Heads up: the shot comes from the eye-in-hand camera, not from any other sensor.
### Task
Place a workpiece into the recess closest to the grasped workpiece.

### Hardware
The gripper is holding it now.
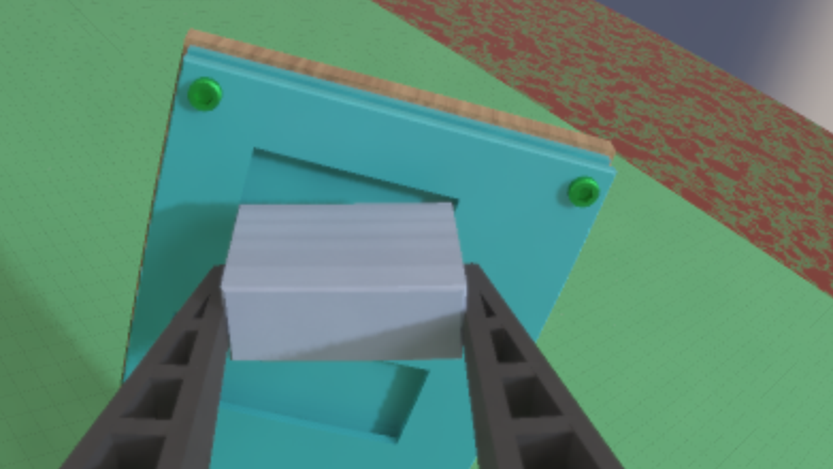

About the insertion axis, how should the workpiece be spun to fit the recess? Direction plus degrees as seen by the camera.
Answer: CW 16.6°

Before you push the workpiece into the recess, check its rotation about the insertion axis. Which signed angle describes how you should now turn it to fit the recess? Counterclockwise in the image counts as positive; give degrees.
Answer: -16.6°
